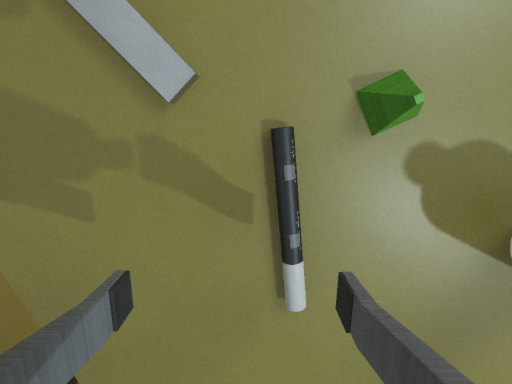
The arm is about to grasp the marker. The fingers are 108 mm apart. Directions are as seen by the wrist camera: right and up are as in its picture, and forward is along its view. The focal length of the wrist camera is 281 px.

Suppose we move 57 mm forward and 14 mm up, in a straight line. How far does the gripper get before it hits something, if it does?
All the way

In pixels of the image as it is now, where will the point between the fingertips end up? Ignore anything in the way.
(240, 243)

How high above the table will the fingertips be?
16 mm

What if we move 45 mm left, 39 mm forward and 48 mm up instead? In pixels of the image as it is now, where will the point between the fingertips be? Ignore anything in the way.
(171, 197)

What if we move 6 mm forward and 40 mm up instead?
(235, 213)
